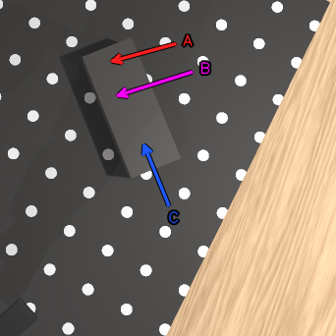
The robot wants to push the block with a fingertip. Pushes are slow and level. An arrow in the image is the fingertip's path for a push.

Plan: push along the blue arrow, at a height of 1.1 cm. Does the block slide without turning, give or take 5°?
Yes.
